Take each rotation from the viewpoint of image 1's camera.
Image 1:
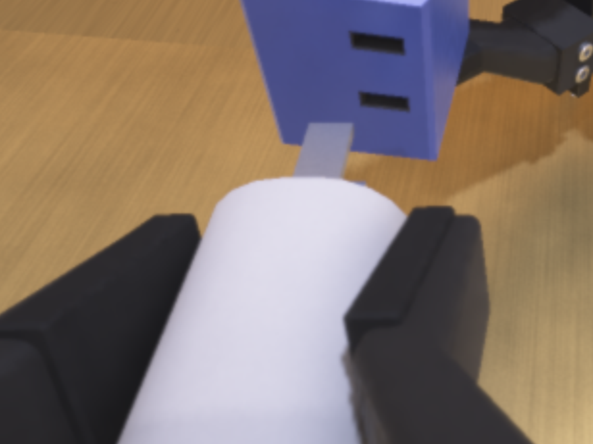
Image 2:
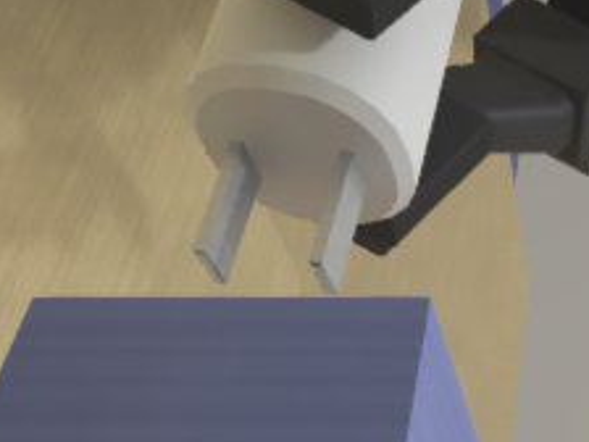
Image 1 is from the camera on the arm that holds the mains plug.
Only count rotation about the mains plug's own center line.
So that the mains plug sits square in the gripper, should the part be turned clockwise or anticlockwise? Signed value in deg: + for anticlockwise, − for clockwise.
7

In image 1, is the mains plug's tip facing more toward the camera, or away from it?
Away
